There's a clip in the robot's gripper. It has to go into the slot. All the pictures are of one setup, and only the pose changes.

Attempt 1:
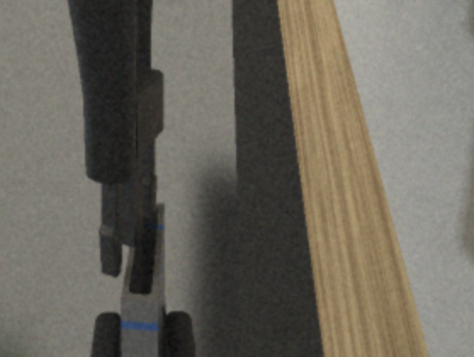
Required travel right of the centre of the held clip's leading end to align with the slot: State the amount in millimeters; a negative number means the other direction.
4
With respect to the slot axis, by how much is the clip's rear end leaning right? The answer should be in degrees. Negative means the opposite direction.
1
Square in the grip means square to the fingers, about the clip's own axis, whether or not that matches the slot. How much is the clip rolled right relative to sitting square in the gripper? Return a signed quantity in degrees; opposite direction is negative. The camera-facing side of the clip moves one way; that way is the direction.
-18
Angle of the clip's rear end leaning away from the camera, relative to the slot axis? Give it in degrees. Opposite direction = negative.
4
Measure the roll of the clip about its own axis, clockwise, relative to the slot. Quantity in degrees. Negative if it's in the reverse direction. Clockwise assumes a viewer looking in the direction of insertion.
18
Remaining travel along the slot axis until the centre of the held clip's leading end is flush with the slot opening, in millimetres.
1 mm

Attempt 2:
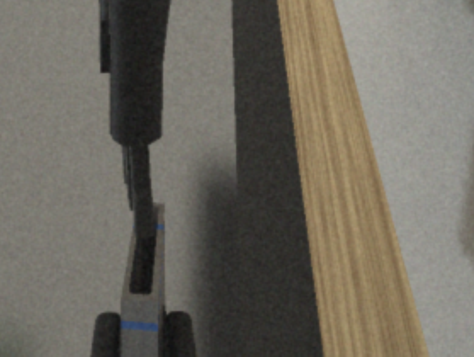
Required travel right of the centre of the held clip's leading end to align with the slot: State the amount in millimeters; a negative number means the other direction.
2
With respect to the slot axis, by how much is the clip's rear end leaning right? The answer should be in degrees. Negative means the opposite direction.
-3
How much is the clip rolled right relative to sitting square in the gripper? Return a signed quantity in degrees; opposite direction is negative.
0
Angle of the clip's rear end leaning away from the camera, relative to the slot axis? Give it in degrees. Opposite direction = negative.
3
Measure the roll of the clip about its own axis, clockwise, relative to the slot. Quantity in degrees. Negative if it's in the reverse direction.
-16
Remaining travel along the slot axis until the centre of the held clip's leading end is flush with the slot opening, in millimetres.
10 mm

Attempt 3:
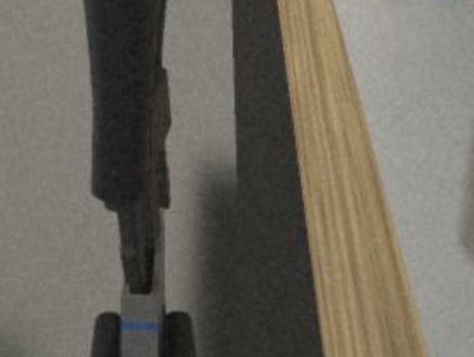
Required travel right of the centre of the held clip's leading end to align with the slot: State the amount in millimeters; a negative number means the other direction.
-1
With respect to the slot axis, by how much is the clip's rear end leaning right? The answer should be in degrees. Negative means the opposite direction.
-4
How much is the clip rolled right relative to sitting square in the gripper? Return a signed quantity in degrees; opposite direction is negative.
-14
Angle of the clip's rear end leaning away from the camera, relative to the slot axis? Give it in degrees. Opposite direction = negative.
-8
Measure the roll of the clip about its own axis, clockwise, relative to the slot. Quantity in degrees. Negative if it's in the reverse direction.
14
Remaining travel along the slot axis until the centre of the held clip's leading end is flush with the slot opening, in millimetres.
3 mm
